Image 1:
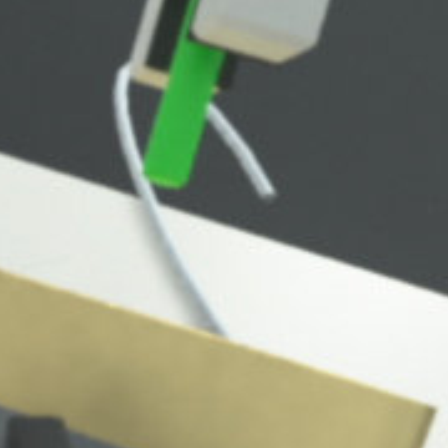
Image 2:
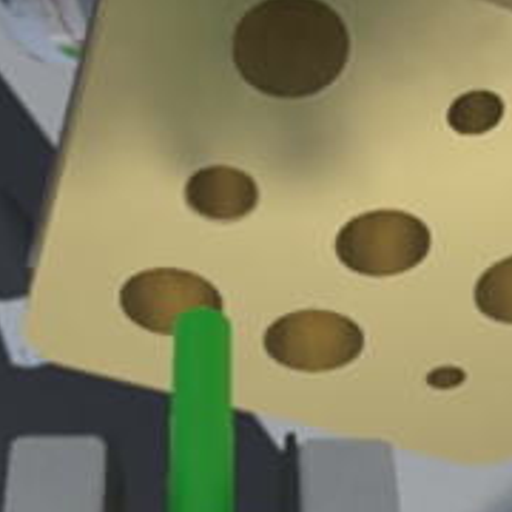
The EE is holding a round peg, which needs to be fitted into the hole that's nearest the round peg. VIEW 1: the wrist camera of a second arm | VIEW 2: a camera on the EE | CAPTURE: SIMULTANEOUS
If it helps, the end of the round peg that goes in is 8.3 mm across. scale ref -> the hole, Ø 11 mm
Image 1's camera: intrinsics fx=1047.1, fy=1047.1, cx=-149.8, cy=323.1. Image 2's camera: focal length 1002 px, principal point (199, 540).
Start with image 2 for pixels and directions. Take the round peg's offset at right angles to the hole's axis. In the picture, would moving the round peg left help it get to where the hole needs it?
No
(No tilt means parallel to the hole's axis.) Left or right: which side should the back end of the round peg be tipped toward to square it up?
Left
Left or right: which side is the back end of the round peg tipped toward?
Right
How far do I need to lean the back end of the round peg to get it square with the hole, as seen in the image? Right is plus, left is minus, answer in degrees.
-4°
